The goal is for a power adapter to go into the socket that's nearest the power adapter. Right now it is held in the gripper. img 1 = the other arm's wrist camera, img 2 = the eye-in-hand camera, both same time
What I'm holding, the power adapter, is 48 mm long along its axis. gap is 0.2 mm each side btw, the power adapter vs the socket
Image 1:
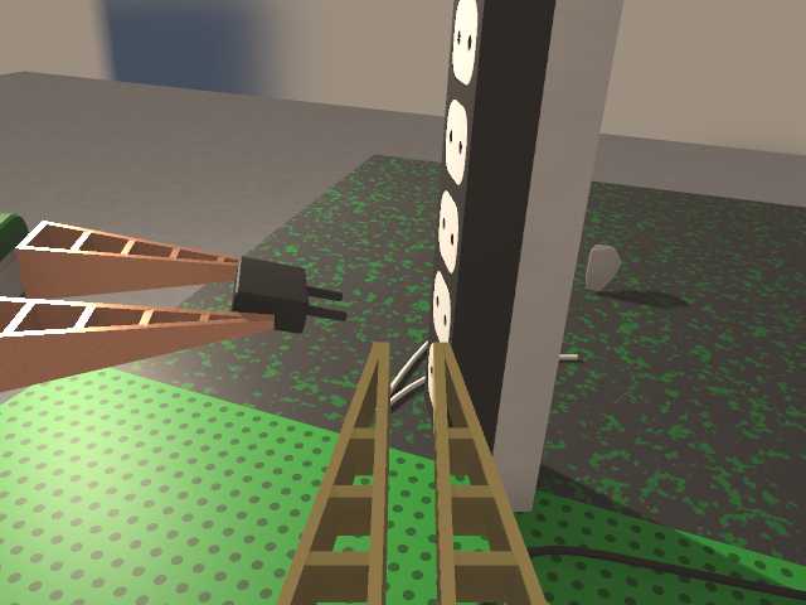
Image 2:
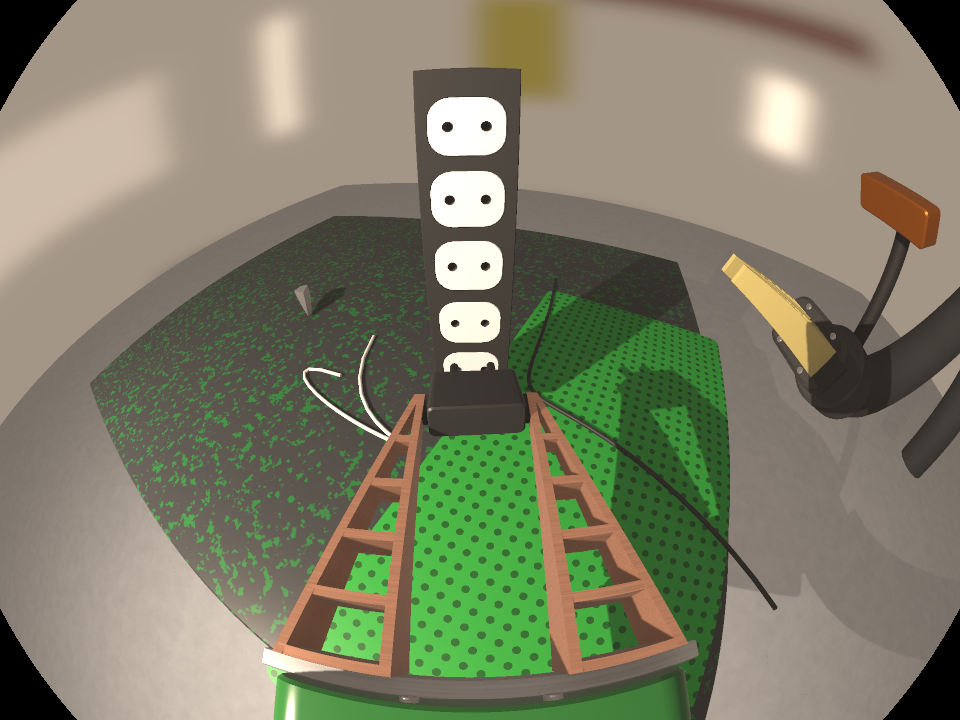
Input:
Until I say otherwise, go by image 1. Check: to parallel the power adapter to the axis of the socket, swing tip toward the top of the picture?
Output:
Yes
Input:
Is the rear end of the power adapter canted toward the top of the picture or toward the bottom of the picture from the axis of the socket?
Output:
Up
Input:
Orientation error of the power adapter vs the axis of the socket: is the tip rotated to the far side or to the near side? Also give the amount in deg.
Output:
8 degrees to the far side
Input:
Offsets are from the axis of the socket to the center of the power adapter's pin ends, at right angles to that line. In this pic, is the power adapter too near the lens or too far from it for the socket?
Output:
Too near
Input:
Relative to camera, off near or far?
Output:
Near
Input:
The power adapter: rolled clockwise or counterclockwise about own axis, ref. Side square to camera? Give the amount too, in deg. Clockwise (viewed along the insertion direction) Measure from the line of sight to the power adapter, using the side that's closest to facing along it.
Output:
26 degrees clockwise
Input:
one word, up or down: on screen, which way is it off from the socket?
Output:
up
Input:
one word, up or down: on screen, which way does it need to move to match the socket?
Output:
down
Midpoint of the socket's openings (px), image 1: (441, 311)
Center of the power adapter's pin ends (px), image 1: (343, 306)
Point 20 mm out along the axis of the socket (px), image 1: (398, 311)
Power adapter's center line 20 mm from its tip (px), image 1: (300, 299)
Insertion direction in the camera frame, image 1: [0.99, -0.02, 0.15]
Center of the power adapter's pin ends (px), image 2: (472, 365)
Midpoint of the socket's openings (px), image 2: (470, 323)
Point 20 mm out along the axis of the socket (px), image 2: (470, 342)
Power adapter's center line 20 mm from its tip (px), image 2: (474, 385)
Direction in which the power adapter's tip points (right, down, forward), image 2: [-0.06, -0.45, 0.89]
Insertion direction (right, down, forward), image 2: [-0.02, -0.65, 0.76]
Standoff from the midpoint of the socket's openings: 45.6 mm
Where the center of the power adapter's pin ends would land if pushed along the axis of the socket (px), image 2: (472, 318)
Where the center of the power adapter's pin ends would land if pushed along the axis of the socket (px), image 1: (442, 304)
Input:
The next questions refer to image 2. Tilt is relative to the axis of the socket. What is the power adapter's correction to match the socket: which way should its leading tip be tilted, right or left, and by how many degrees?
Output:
Right, 2 degrees
